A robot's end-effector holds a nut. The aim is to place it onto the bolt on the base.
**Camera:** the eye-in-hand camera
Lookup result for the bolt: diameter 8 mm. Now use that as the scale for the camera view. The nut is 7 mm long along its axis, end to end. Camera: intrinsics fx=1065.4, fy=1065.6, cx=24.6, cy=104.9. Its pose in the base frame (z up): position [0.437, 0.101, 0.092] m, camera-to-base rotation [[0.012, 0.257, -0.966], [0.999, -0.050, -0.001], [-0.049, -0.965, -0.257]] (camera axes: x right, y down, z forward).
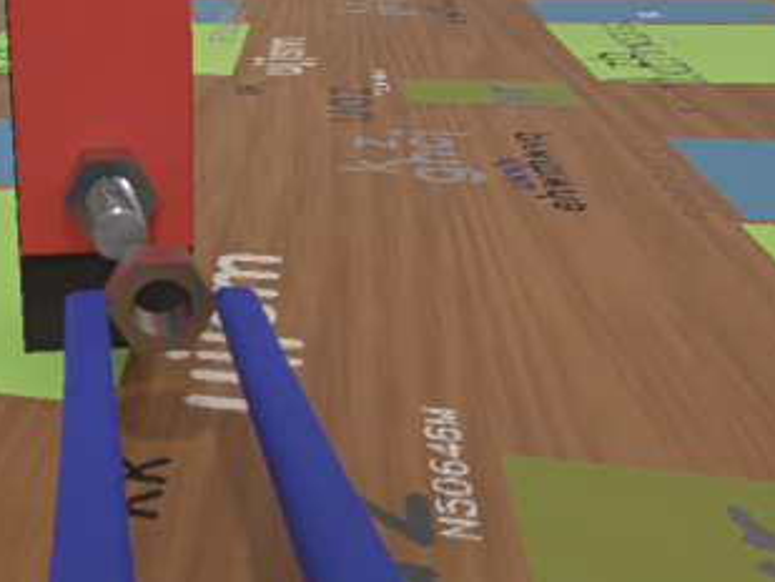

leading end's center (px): (157, 286)
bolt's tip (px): (120, 235)
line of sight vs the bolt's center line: 23°
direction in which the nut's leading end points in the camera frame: [0.03, -0.26, 0.97]
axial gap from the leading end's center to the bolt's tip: 3.7 mm
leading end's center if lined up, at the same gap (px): (123, 246)
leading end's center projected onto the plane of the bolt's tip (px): (154, 275)
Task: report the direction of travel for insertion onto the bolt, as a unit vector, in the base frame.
[-1.00, 0.00, 0.00]
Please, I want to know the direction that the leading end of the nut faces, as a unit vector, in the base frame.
[-1.00, 0.04, 0.00]
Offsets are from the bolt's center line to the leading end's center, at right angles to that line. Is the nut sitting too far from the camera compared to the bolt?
Yes
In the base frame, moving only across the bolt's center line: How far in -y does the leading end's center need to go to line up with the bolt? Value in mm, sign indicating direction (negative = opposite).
4.6
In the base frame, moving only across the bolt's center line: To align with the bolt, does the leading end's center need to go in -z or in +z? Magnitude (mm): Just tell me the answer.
6.2 mm +z
